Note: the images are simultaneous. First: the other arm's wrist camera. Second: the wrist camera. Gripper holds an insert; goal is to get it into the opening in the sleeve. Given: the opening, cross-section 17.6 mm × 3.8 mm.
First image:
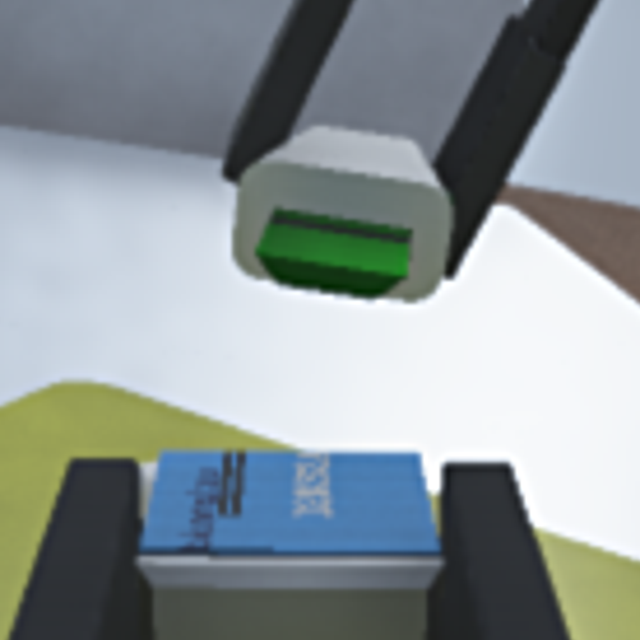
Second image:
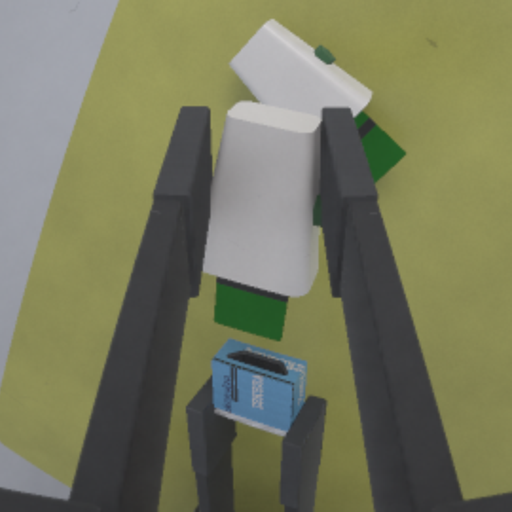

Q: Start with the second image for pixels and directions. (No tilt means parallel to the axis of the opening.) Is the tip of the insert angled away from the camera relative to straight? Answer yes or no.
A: yes
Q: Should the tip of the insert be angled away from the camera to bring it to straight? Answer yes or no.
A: no
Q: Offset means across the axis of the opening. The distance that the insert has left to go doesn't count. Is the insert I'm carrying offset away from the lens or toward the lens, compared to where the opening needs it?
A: It's offset toward the lens.
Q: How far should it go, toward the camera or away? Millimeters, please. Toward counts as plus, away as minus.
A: -15.6 mm
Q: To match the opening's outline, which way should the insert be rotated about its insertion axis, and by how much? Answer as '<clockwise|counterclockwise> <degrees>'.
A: clockwise 7.0
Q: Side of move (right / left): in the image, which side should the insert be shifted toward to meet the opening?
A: Right
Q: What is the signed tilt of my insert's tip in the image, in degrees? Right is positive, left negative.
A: -5.0°
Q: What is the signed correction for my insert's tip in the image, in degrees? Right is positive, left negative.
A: 5.0°
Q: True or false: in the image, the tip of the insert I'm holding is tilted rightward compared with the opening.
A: False
